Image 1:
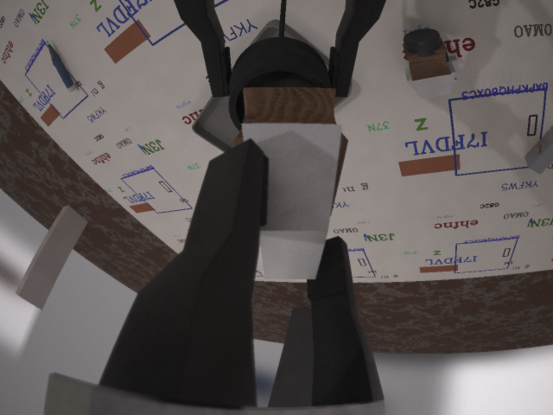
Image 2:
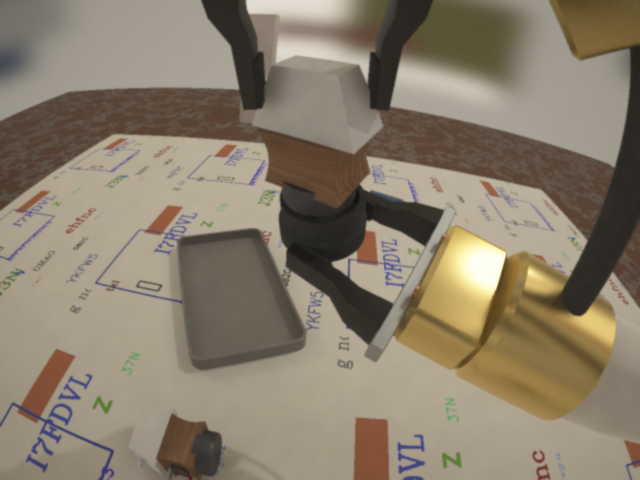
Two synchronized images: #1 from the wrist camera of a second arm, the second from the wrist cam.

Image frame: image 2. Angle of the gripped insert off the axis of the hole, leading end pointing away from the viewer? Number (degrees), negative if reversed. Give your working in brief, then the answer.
If it were straight, the gripped insert would be seen about 51° from end-on
It's seen about 52° from end-on
Its rear end leans 52 - 51 = 1° away from the viewer, so its leading end points toward the viewer
So: -1
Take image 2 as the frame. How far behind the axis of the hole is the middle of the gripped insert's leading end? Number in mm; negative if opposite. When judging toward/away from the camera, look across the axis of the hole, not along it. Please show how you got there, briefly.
Image 2: leading end at (318, 193), hole at (322, 194)
Image 1: leading end at (288, 113), hole at (279, 109)
Let g be the gap along the axis, d the offset away from image 2's camera, and s the offset to the right in image 2
s ≈ -1.7 mm
In image 2 it looks 0.4 mm out along the axis: 0.78 g + 0.63 d = 0.4
In image 1 it looks 3.0 mm across the axis (right is positive): -0.84 d - 0.53 s = 3.0
Solving: g = 2.5 mm, d = -2.5 mm
So: -2.5
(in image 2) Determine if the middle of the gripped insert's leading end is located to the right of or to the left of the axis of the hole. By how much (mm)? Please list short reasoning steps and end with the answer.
Leading end at (318, 193), hole at (322, 194)
Gap along the axis ≈ 2.5 mm
Pushed straight in, it lands at (318, 198)
Its miss has a component of 3.8 px to the left
Scale that way ≈ 2.28 px/mm
Offset = 3.8 / 2.28 = 1.7 mm
So: 1.7 mm left
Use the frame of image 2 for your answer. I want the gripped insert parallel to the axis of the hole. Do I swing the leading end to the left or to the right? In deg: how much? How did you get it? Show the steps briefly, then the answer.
Leading end at (318, 193)
50 mm back along its center line: (315, 83)
If it were straight, that would be at (318, 84)
The difference has a component of 2.8 px to the left
At about 2.86 px/mm, that's 2.8 / 2.86 = 1.0 mm
Its rear end leans asin(1.0 / 50) = 1° that way, so its leading end points to the right
So: 1° left
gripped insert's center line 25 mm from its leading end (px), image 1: (289, 162)
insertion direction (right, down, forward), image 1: [0.00, -0.79, 0.61]
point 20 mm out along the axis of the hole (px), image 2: (322, 156)
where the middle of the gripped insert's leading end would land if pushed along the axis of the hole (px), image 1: (288, 109)
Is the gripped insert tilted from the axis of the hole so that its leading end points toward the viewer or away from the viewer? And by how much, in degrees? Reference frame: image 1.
1° toward
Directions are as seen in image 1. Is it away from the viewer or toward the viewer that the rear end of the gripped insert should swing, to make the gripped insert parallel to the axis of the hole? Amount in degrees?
1° toward
